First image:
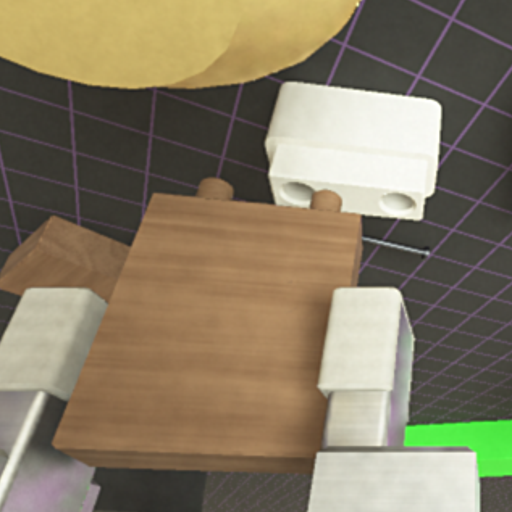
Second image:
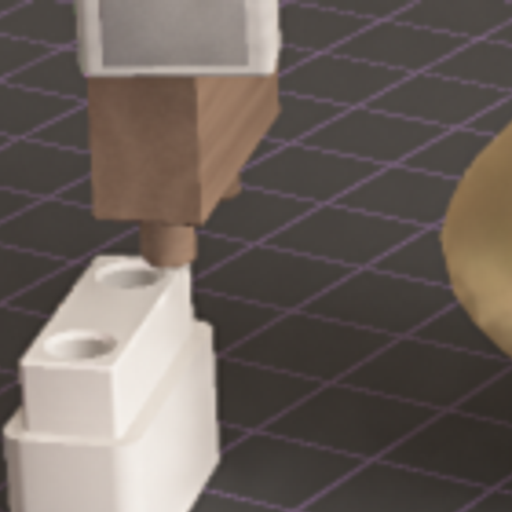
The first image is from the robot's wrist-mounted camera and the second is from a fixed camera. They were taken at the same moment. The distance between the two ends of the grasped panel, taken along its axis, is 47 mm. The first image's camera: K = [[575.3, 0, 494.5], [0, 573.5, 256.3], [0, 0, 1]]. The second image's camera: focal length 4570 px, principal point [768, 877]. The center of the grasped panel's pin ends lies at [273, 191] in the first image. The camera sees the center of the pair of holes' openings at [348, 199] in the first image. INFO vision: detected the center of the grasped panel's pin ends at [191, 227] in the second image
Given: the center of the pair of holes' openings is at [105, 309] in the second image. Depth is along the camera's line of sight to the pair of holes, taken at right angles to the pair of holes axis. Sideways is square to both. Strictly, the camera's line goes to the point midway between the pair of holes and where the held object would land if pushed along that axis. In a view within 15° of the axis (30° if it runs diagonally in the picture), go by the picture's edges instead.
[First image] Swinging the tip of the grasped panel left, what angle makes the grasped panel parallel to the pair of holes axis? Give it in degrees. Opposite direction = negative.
0

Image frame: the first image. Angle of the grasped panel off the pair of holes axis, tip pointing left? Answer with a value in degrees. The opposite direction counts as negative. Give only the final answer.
0

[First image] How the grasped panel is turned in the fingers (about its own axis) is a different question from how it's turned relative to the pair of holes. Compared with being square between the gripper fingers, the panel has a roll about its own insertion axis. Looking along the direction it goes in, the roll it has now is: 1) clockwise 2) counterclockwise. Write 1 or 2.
1

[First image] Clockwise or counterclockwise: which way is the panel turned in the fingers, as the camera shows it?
clockwise

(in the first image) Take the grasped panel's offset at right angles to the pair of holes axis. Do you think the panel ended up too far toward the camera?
Yes

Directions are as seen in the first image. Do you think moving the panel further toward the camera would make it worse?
Yes
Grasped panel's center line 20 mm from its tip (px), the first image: [248, 288]
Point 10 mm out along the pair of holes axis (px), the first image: [341, 241]
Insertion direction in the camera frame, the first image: [0.00, -0.85, 0.53]
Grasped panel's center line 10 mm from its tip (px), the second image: [188, 136]
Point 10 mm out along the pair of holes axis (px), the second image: [99, 216]
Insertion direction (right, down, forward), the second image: [-0.01, 0.87, 0.49]
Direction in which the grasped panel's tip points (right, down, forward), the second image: [-0.02, 0.87, 0.49]
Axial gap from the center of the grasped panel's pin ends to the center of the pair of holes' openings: 4.4 mm
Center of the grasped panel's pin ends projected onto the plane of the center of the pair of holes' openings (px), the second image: [194, 267]
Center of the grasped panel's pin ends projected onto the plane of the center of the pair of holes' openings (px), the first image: [278, 172]

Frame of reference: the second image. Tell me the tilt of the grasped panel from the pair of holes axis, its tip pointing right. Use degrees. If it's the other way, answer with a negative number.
-1

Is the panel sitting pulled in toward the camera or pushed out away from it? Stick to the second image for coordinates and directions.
Pushed out away from the camera, 10.2 mm.

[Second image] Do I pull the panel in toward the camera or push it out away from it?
Pull it in toward the camera, 10.2 mm.
